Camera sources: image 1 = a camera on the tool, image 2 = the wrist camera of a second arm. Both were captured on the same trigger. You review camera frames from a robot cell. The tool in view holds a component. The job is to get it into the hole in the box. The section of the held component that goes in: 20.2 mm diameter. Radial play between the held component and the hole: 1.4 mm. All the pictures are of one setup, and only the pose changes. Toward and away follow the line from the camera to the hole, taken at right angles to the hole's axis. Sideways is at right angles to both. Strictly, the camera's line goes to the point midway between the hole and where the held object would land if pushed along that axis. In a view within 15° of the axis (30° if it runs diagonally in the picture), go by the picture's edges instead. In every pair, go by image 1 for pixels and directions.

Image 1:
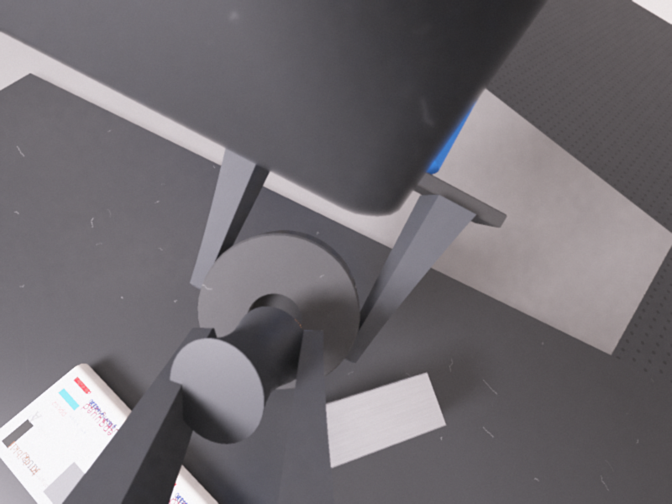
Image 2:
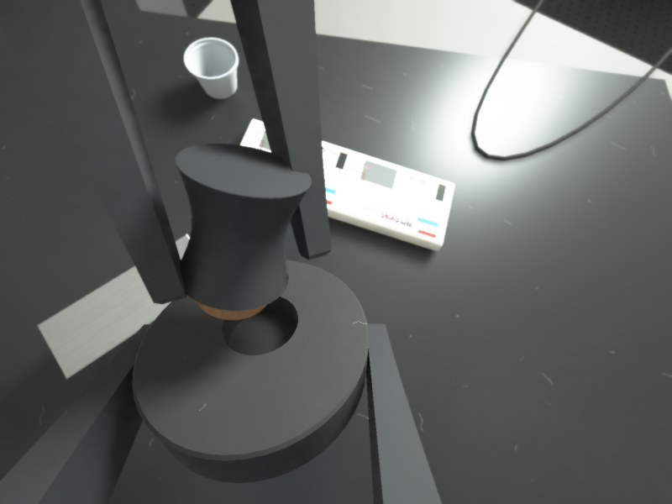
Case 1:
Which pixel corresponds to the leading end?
(281, 337)
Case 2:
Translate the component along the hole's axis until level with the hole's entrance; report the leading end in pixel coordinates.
(287, 323)

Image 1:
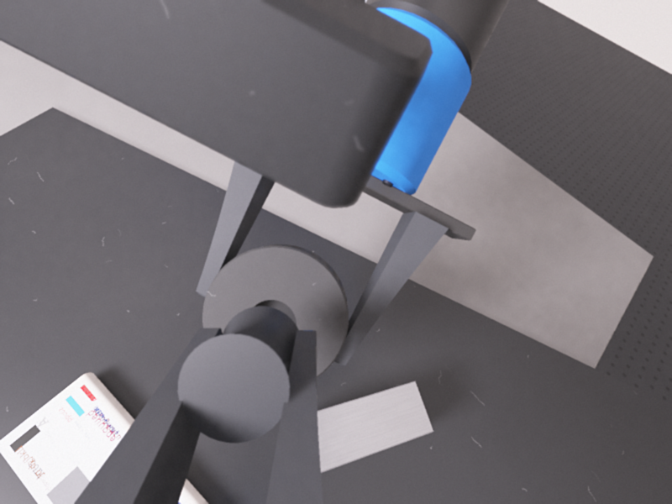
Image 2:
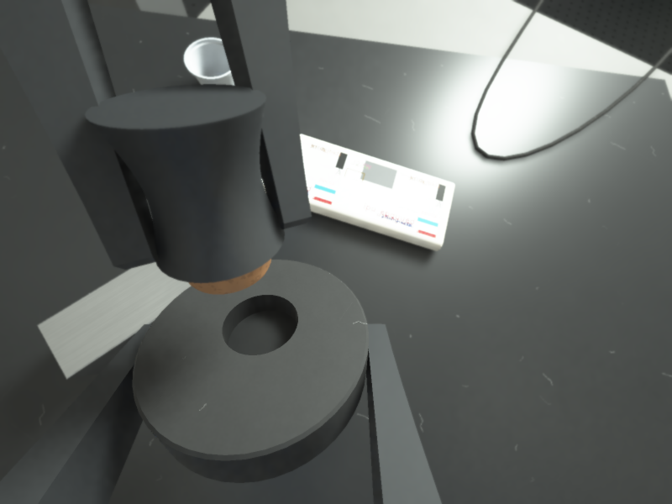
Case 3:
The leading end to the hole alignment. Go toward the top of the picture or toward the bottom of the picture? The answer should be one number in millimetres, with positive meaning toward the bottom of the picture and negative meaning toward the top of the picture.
2.9
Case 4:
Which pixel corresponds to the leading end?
(266, 338)
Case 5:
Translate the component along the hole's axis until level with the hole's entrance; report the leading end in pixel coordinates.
(280, 318)

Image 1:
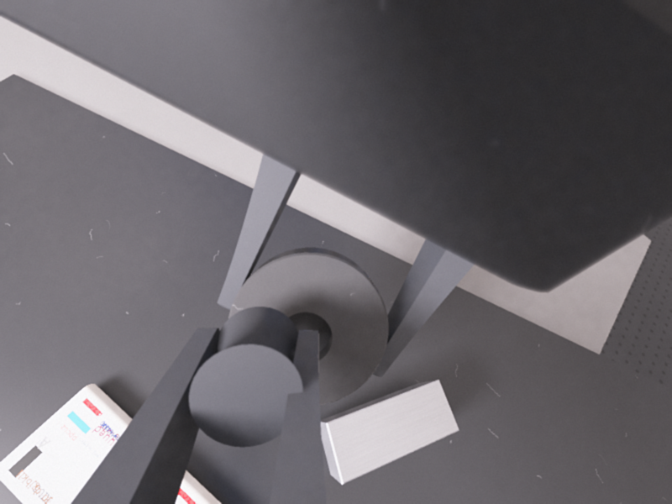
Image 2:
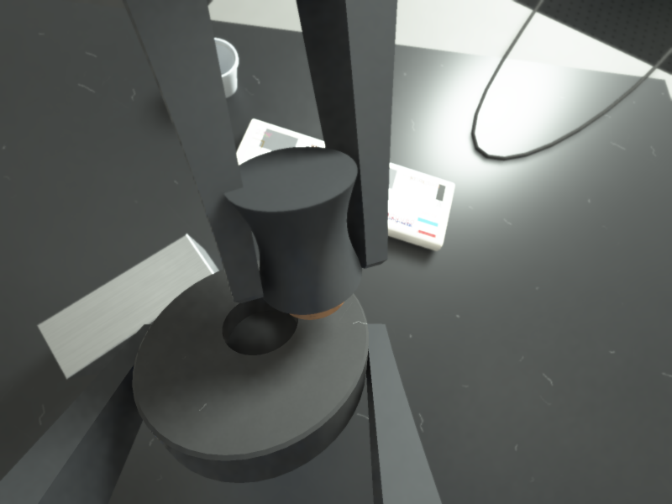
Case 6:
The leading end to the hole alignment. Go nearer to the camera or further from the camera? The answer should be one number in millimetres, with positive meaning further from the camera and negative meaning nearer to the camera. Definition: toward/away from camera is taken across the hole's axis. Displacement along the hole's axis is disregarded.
2.8
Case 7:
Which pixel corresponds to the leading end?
(261, 336)
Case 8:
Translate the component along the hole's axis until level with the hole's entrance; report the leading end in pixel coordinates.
(266, 323)

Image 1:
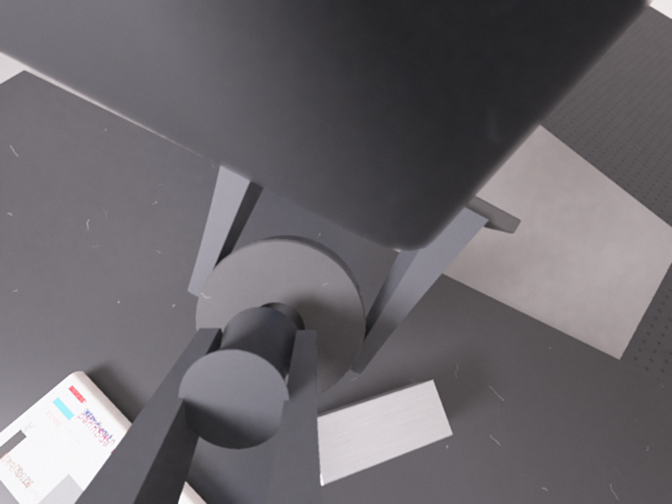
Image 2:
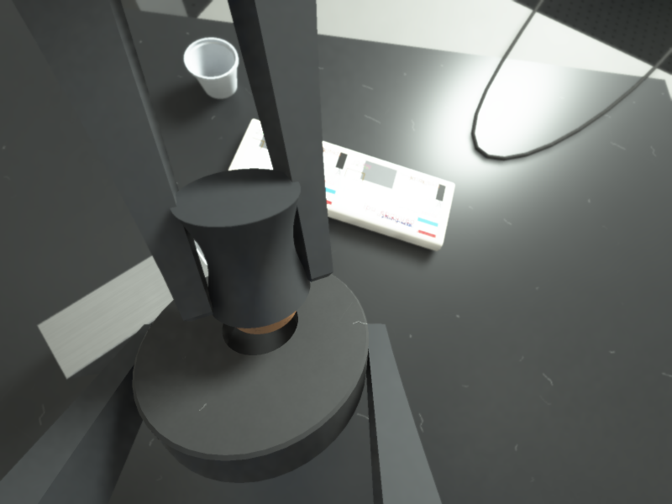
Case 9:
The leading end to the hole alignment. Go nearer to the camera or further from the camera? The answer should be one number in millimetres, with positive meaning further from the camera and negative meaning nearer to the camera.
0.1
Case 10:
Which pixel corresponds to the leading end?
(267, 334)
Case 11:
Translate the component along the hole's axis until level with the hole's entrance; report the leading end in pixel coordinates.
(271, 327)
